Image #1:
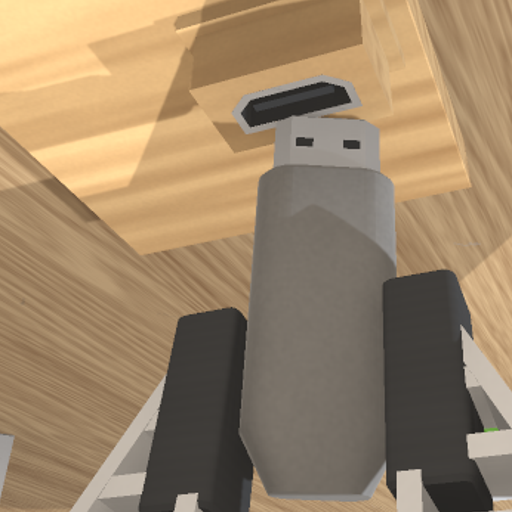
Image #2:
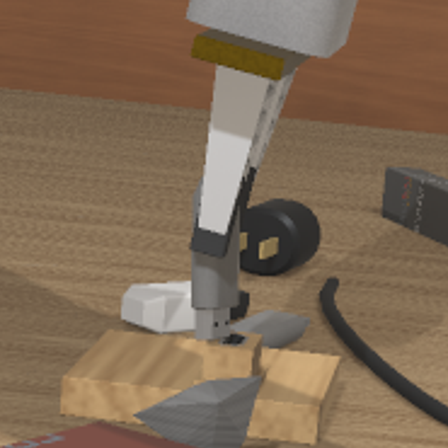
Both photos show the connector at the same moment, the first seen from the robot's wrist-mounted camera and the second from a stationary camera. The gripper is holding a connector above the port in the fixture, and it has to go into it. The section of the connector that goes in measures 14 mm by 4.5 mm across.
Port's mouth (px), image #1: (293, 103)
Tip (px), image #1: (327, 126)
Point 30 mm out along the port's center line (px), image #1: (290, 309)
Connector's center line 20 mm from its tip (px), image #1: (324, 260)
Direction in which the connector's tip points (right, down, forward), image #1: [0.03, -0.85, 0.52]
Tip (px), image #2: (214, 337)
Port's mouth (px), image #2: (234, 339)
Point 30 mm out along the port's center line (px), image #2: (243, 238)
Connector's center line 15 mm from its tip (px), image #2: (215, 286)
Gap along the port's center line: 0.5 mm
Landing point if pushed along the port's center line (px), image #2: (214, 339)
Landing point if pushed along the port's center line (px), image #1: (327, 123)
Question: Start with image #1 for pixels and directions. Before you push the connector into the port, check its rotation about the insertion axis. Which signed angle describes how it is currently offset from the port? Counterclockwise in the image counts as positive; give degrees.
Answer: -24°
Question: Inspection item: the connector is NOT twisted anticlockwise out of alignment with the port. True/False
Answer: True
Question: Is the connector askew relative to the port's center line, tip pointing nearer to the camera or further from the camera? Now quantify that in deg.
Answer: 6° nearer
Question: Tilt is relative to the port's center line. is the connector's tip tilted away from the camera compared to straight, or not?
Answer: no
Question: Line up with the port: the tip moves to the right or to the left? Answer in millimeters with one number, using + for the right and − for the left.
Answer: -4.6
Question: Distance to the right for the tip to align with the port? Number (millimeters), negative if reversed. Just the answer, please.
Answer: -4.6
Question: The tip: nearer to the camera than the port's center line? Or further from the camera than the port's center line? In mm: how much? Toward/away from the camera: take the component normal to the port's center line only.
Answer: 4.1 mm further
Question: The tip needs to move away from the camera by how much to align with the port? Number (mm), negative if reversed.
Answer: -4.1
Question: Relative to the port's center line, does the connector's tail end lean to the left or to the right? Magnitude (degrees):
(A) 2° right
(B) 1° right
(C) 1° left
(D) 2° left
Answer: D
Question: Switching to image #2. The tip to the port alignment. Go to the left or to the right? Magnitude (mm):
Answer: 5.7 mm right
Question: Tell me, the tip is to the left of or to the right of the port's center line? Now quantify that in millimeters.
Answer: 5.7 mm left
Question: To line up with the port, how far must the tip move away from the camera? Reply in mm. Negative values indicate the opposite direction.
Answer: 2.2
